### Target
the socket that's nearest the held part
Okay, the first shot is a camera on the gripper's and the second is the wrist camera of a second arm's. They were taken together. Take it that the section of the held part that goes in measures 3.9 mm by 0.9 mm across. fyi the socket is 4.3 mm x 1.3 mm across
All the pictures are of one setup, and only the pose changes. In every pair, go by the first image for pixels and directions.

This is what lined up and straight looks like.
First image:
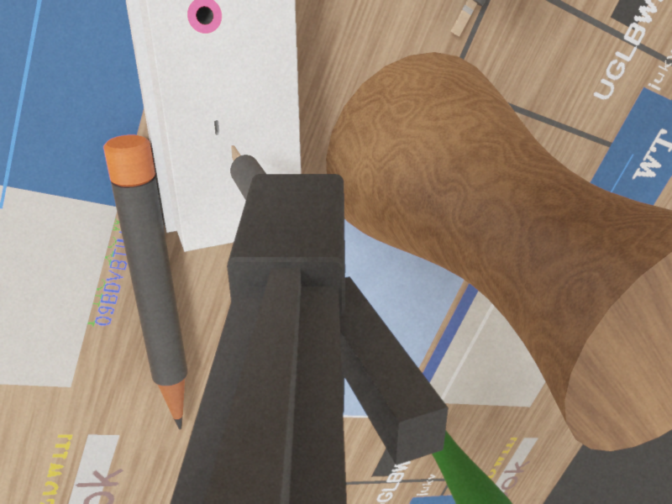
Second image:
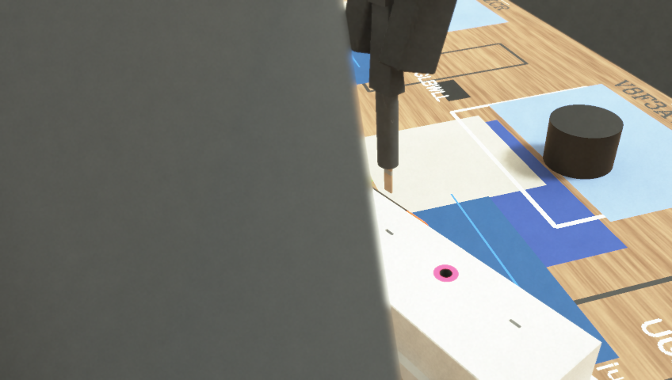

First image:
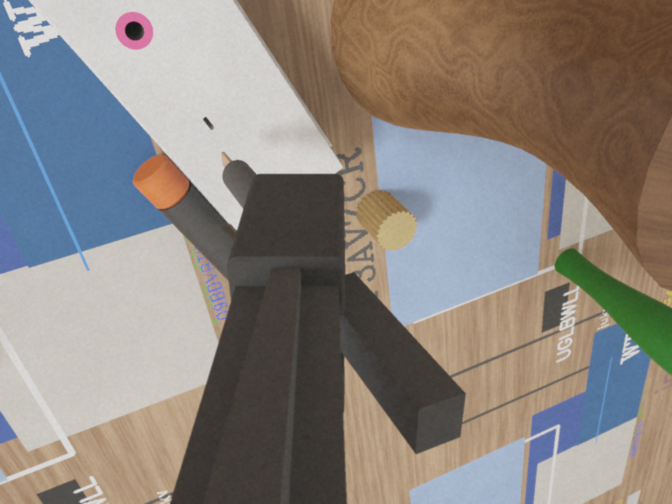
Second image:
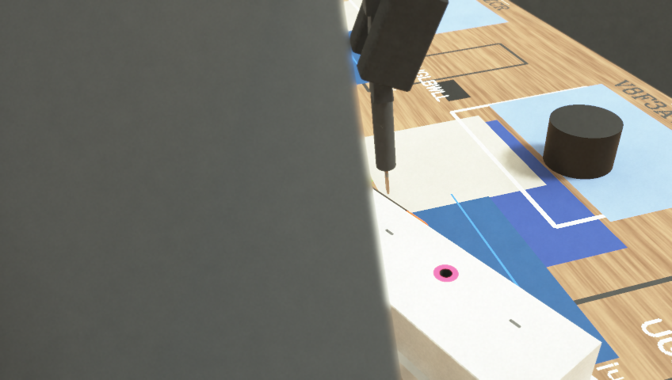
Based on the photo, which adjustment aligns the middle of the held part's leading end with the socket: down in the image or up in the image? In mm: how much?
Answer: Up, 3.4 mm

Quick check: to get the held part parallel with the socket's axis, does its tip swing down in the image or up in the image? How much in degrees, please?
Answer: Up, 2 deg

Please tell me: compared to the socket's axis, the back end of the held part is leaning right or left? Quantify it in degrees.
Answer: Right, 2 deg
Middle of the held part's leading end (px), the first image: (223, 158)
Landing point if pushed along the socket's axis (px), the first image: (209, 135)

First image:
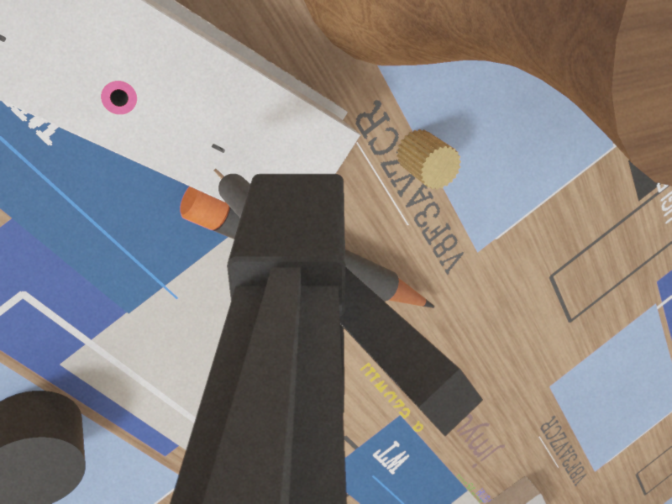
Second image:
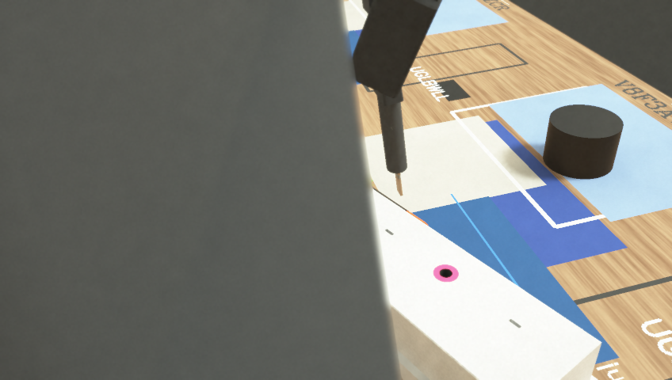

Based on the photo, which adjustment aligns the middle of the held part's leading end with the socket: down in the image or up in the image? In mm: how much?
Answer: Down, 1.0 mm

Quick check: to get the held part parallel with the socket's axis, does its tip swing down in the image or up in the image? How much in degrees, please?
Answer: Up, 5 deg

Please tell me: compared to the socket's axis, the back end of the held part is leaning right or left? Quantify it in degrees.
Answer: Right, 4 deg
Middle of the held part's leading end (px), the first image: (218, 174)
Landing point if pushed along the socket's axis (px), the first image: (202, 147)

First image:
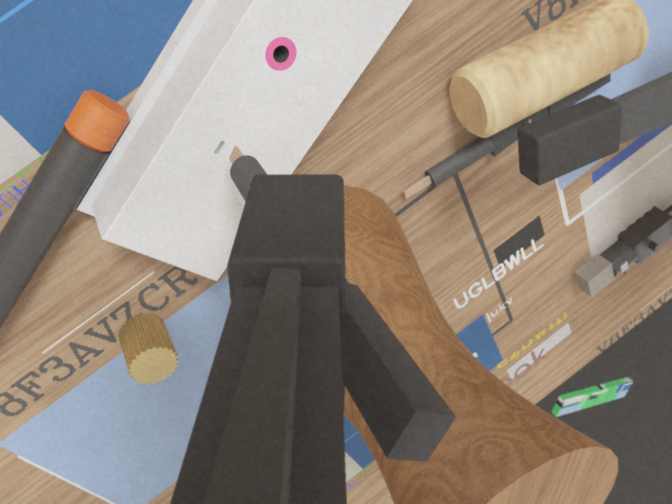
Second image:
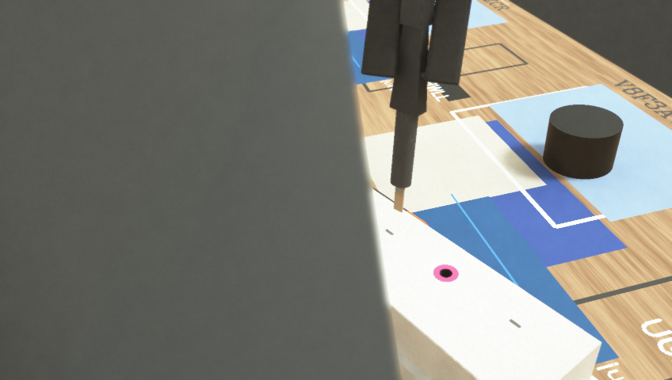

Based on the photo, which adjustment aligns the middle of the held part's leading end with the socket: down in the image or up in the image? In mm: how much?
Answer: Down, 3.5 mm

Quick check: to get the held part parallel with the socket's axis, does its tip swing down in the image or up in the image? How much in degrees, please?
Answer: Up, 4 deg

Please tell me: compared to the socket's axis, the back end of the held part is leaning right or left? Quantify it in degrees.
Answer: Left, 5 deg
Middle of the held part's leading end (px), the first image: (233, 152)
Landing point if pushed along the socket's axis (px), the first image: (219, 135)
